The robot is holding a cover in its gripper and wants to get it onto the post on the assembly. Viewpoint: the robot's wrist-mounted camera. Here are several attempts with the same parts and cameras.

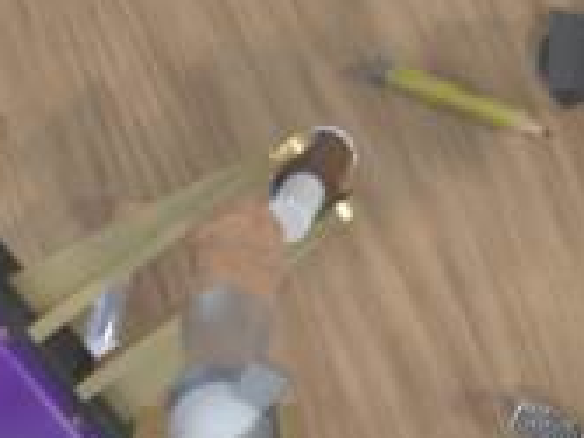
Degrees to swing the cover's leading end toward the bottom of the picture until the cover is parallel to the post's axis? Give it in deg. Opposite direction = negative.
5
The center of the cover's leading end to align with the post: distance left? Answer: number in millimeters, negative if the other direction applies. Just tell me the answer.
-8
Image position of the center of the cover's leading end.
[238, 240]
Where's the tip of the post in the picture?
[285, 222]

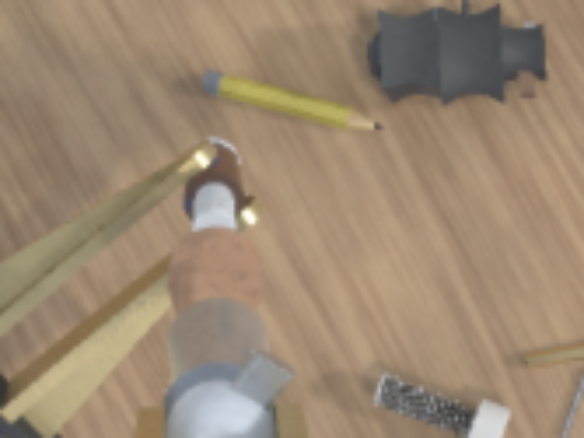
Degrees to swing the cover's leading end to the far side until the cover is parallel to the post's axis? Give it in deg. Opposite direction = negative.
0
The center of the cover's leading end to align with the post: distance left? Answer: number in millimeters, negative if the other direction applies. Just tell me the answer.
0
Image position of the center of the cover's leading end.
[215, 269]
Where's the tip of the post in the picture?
[214, 229]

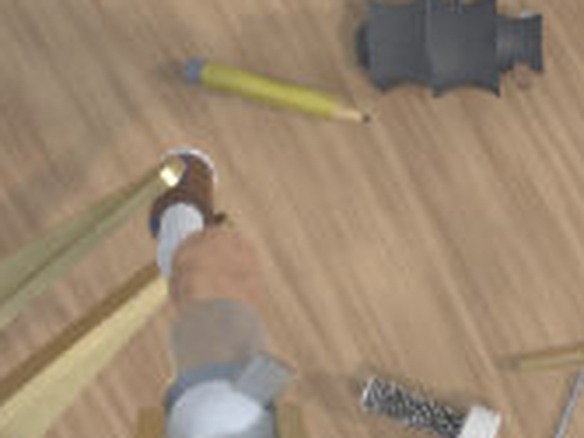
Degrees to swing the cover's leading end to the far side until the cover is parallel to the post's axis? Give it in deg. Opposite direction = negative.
-3
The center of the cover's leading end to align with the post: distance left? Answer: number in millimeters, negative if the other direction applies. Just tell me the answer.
9
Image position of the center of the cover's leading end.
[215, 269]
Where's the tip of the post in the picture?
[179, 259]

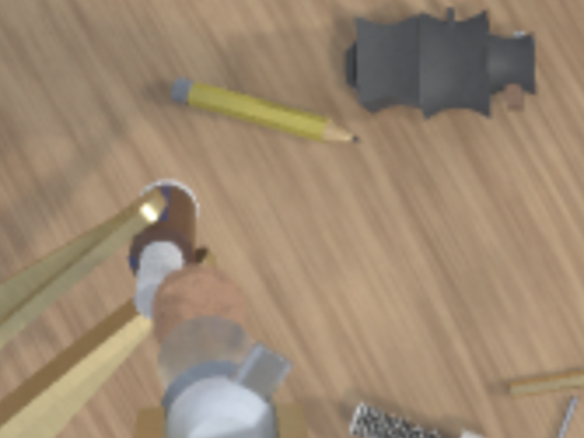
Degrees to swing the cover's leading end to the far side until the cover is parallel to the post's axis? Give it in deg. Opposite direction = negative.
-10
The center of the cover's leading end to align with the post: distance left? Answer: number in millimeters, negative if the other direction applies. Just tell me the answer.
9
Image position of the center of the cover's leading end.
[197, 308]
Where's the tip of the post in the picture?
[157, 301]

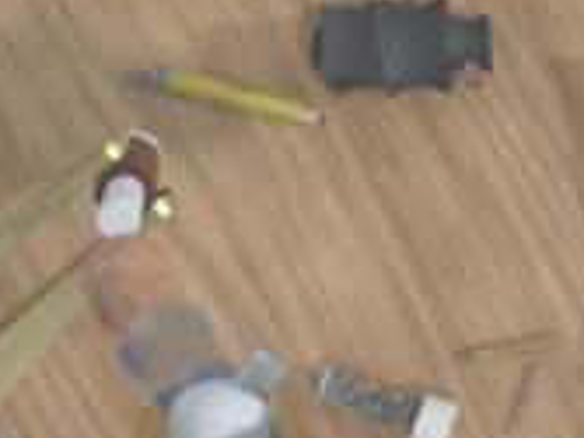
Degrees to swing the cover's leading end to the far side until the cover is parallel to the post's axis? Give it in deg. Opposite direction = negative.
-4
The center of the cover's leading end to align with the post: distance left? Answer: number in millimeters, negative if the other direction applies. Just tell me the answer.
5
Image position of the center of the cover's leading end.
[126, 276]
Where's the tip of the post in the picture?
[117, 222]

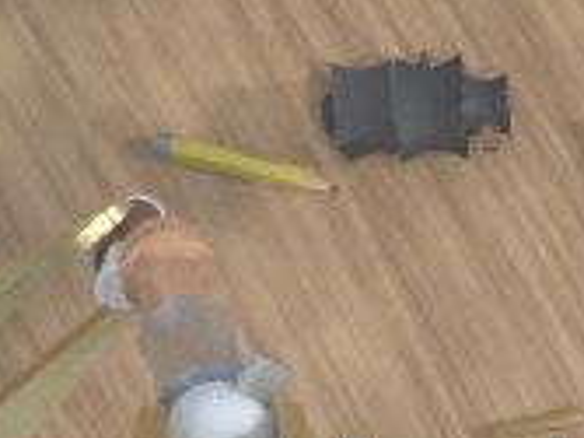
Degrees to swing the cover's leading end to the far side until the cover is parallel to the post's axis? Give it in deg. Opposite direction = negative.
5
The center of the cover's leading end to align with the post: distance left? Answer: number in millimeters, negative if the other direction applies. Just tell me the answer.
9
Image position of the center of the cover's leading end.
[163, 259]
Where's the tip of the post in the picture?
[118, 289]
